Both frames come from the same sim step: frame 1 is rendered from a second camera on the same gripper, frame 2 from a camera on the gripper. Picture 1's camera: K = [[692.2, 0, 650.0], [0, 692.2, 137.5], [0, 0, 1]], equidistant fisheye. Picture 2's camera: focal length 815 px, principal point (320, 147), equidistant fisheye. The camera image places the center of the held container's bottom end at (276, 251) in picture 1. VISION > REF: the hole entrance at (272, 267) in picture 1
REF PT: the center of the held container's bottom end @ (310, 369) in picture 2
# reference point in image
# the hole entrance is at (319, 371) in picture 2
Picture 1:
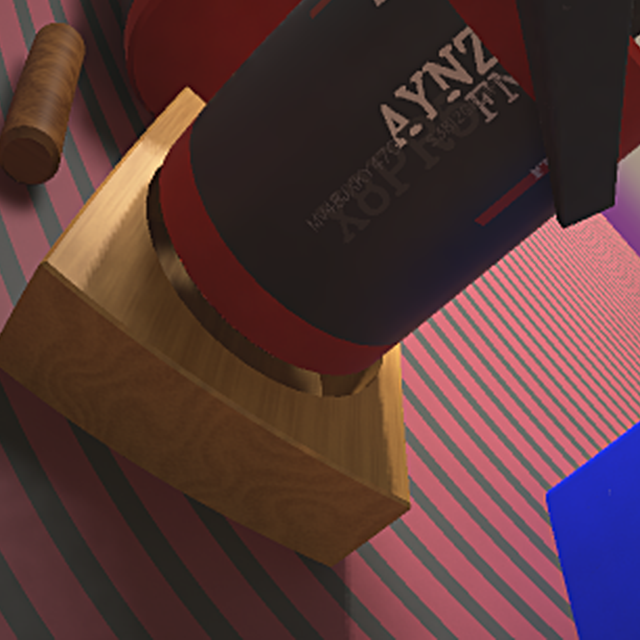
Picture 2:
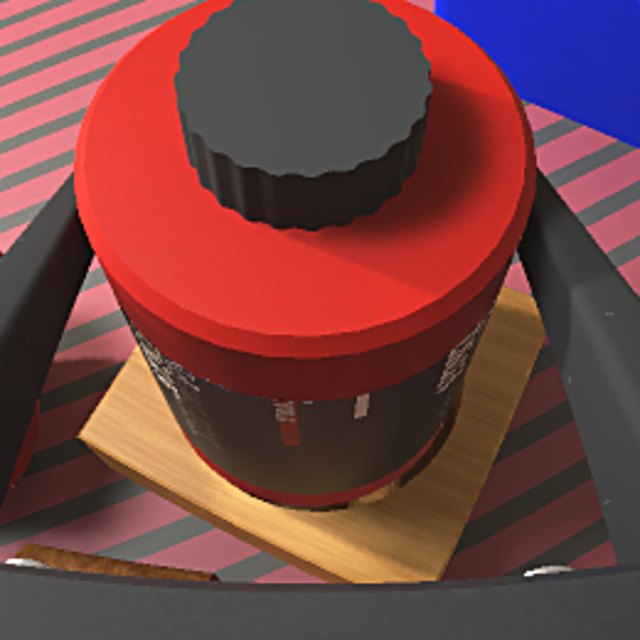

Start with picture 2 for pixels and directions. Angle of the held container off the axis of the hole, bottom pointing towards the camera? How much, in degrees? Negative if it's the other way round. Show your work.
Bottom at (310, 369)
50 mm back along its center line: (307, 266)
If it were straight, that would be at (291, 263)
The difference has a component of 4.7 px towards the camera
At about 4.87 px/mm, that's 4.7 / 4.87 = 1.0 mm
Its rear end leans asin(1.0 / 50) = 1° that way, so its bottom points away from the camera
So: -1
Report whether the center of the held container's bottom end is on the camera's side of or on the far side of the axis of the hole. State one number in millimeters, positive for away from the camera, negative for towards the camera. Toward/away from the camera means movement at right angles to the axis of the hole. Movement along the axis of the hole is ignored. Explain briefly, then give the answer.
Picture 2: bottom at (310, 369), hole at (319, 371)
Picture 1: bottom at (276, 251), hole at (272, 267)
Let g be the gap along the axis, d the offset away from picture 2's camera, and s the offset to the right in picture 2
s ≈ -2.0 mm
In picture 2 it looks 0.8 mm out along the axis: 0.38 g + 0.93 d + 0.01 s = 0.8
In picture 1 it looks 3.4 mm out along the axis: 0.86 g + 0.4 d - 0.32 s = 3.4
Solving: g = 3.5 mm, d = -0.5 mm
So: -0.5
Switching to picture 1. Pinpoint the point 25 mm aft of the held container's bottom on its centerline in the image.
(347, 181)
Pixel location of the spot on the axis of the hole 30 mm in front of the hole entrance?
(356, 179)
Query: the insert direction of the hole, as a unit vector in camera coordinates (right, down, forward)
[-0.74, 0.67, 0.01]
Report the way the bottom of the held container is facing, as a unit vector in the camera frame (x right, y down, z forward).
[-0.77, 0.63, 0.05]
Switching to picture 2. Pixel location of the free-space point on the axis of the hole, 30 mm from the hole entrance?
(310, 316)
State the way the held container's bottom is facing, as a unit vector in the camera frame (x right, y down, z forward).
[0.00, 0.60, 0.80]
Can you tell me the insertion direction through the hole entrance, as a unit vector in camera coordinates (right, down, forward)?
[0.06, 0.61, 0.79]
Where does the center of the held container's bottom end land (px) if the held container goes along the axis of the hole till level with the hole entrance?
(311, 375)
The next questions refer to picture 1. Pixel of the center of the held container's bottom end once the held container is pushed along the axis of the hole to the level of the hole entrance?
(267, 260)
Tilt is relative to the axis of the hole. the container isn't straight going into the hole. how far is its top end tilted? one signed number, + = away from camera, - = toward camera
-3°
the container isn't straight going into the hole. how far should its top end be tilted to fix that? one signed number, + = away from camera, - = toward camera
+3°
